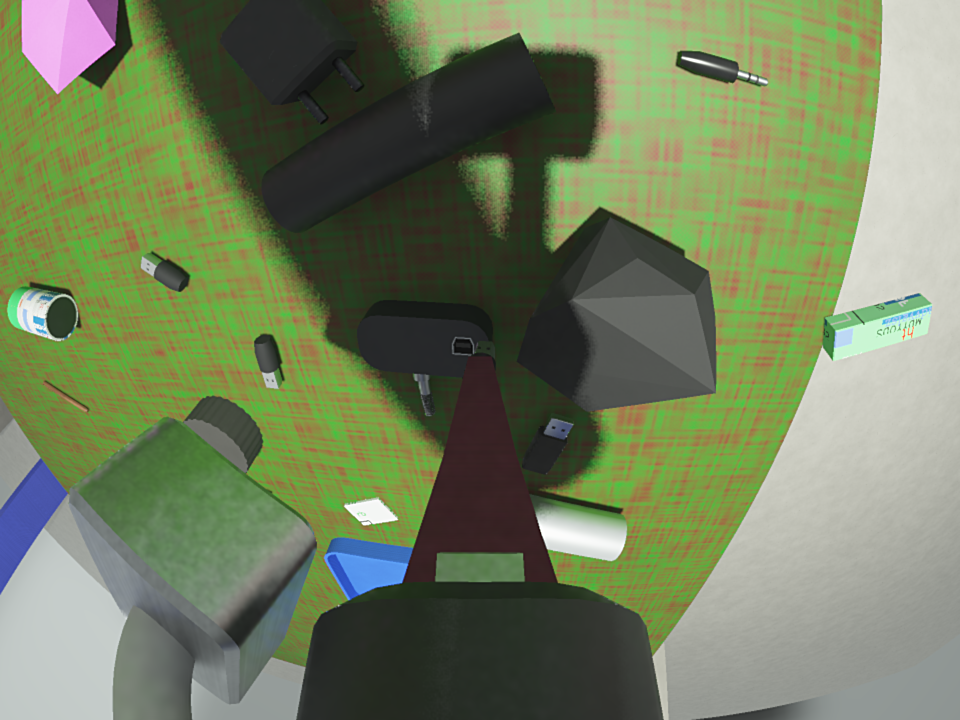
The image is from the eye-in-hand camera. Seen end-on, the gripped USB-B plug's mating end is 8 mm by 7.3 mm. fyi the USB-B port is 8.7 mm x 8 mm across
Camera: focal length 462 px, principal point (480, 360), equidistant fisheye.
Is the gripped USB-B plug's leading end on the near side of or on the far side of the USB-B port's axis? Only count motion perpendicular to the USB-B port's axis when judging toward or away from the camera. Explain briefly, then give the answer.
Tip at (485, 348), USB-B port at (463, 346)
Gap along the axis ≈ 9.1 mm
Pushed straight in, it lands at (488, 336)
Its miss has a component of 15.5 px to the near side
Scale that way ≈ 1.93 px/mm
Offset = 15.5 / 1.93 = 8.0 mm
Answer: near side
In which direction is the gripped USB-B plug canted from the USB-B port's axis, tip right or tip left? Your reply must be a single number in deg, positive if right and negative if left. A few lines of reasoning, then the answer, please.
Tip at (485, 348)
10 mm back along its center line: (482, 361)
If it were straight, that would be at (482, 362)
The difference has a component of 0.2 px left
At about 2.56 px/mm, that's 0.2 / 2.56 = 0.1 mm
Its tail end leans asin(0.1 / 10) = 1° that way, so its tip points right
Answer: 1
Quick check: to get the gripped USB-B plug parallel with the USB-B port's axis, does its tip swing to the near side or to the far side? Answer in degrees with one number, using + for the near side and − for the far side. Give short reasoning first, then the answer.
Tip at (485, 348)
10 mm back along its center line: (482, 361)
If it were straight, that would be at (482, 362)
The difference has a component of 0.9 px to the near side
At about 2.06 px/mm, that's 0.9 / 2.06 = 0.4 mm
Its tail end leans asin(0.4 / 10) = 2° that way, so its tip points to the far side
Answer: 2
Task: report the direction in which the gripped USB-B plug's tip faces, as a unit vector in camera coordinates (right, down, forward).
[0.13, -0.54, 0.83]
